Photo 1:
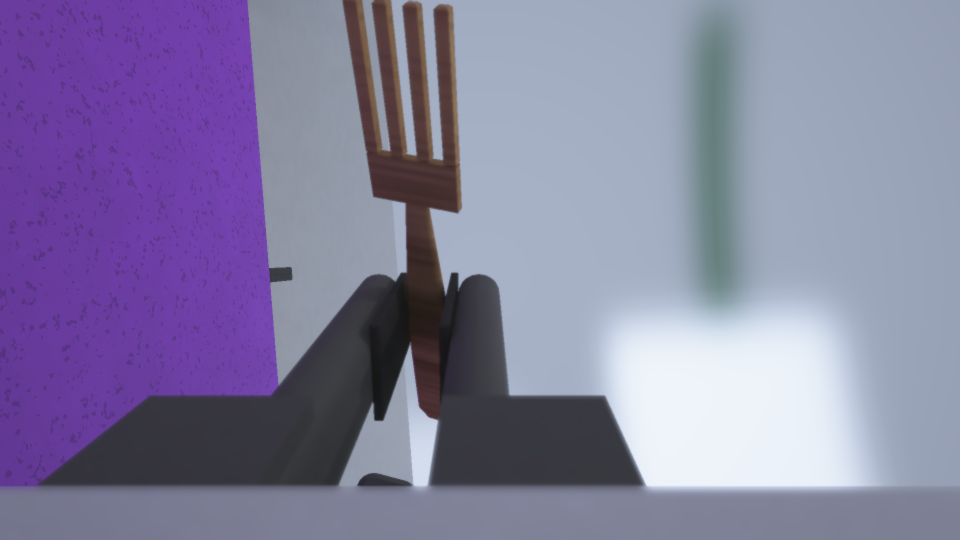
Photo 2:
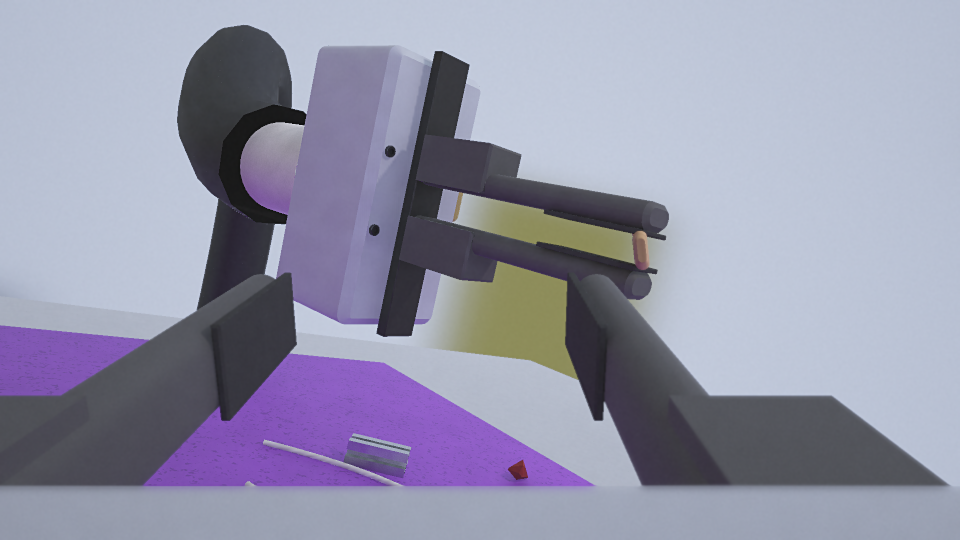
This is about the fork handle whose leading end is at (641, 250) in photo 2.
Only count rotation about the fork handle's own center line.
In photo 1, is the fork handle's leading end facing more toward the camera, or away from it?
away

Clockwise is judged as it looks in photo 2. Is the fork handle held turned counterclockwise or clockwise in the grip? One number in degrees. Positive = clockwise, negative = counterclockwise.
-20

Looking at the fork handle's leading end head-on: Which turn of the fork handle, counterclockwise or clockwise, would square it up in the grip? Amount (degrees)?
20° clockwise

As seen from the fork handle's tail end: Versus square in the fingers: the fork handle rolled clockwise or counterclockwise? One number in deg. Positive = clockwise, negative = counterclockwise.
+20
